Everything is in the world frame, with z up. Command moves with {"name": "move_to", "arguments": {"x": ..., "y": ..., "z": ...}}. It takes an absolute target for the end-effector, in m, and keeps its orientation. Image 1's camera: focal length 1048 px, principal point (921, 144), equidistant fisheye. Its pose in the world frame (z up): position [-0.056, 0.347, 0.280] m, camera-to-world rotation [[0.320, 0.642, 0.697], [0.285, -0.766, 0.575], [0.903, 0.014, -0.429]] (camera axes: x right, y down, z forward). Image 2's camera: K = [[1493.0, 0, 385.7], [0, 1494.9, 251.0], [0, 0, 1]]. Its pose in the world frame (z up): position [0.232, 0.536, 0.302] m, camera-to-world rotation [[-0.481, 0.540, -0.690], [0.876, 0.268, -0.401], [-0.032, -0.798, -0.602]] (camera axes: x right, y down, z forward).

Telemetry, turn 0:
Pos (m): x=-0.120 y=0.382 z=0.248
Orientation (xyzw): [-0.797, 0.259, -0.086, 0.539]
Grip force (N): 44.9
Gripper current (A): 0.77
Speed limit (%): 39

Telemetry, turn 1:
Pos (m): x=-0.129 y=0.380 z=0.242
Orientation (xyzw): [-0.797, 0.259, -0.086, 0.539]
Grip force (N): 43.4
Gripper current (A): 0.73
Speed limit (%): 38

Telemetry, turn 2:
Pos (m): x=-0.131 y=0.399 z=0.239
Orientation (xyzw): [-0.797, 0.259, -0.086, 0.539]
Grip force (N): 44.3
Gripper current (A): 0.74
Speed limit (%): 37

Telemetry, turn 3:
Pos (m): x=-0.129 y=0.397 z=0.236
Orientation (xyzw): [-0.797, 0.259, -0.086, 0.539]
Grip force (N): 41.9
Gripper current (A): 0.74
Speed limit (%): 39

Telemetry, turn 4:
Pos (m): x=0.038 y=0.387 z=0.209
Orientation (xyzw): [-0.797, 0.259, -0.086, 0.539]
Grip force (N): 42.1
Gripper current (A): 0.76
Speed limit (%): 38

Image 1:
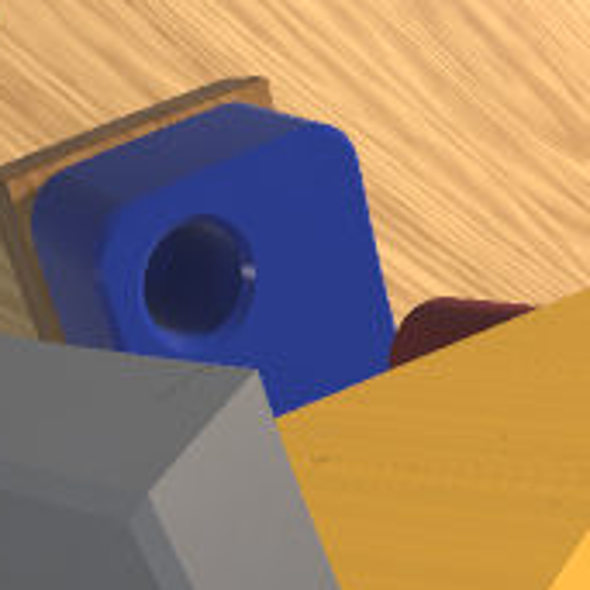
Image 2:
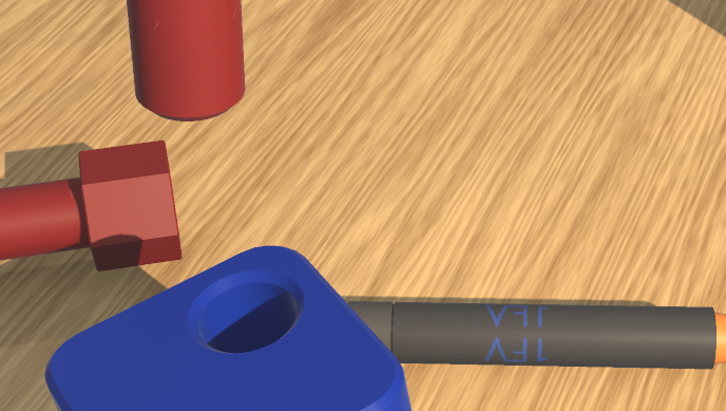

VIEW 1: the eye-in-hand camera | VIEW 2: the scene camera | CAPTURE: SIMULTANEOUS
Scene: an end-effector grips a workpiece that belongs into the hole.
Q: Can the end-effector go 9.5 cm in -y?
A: {"name": "move_to", "arguments": {"x": 0.038, "y": 0.292, "z": 0.209}}
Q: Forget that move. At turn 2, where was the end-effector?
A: x=-0.131 y=0.399 z=0.239
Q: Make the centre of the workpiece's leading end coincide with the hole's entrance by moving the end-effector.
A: {"name": "move_to", "arguments": {"x": 0.026, "y": 0.385, "z": 0.148}}
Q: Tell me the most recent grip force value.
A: 42.1 N
